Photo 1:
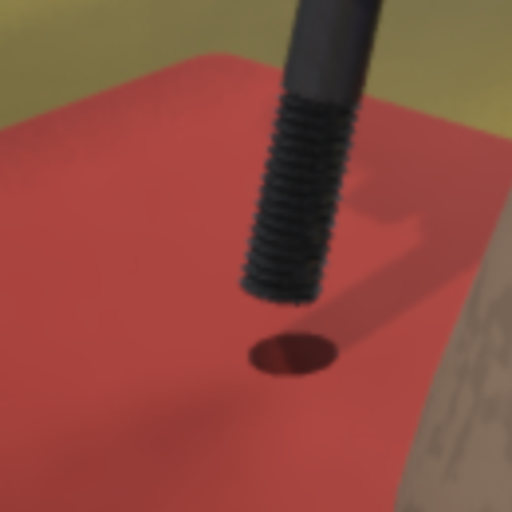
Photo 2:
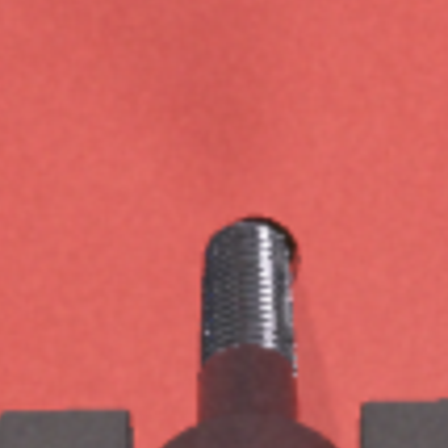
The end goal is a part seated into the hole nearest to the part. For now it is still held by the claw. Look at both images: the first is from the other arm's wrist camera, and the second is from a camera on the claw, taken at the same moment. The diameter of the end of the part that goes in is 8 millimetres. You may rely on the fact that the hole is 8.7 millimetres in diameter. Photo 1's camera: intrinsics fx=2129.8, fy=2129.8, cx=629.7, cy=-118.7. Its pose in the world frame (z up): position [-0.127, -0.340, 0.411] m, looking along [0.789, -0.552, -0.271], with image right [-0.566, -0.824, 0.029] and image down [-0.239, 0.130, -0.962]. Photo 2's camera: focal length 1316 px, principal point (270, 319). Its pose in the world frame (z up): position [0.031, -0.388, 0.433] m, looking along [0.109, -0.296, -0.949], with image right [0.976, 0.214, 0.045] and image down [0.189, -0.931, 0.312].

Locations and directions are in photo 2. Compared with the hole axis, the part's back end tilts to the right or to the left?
Left
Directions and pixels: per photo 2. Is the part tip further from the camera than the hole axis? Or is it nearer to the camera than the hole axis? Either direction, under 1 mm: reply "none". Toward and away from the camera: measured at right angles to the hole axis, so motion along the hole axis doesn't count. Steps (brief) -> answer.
Photo 2: tip at (245, 257), hole at (255, 260)
Photo 1: tip at (278, 292), hole at (293, 354)
Let g be the gap along the axis, d the offset away from photo 2's camera, and s the offset to the right in photo 2
s ≈ -0.9 mm
In photo 2 it looks -0.4 mm out along the axis: 0.27 g + 0.96 d + 0.01 s = -0.4
In photo 1 it looks 5.8 mm out along the axis: 0.88 g + 0.33 d + 0.34 s = 5.8
Solving: g = 7.9 mm, d = -2.6 mm
Final answer: Nearer
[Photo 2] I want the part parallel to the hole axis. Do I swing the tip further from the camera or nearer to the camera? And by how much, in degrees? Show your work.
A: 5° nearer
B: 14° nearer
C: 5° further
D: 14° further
Tip at (245, 257)
20 mm back along its center line: (247, 387)
If it were straight, that would be at (253, 327)
The difference has a component of 61.7 px further from the camera
At about 12.27 px/mm, that's 61.7 / 12.27 = 5.0 mm
Its back end leans asin(5.0 / 20) = 14° that way, so its tip points nearer to the camera
Final answer: D
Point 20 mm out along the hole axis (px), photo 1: (290, 161)
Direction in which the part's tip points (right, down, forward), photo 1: [-0.22, 0.97, 0.10]
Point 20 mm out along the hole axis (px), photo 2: (263, 325)
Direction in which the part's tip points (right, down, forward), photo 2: [-0.02, -0.54, 0.84]
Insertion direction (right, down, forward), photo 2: [-0.05, -0.31, 0.95]
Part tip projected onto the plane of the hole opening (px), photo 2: (243, 235)
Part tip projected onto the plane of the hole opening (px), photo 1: (280, 366)
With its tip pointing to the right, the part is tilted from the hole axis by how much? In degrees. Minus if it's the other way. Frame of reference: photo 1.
-12
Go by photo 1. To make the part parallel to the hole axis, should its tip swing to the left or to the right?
Right
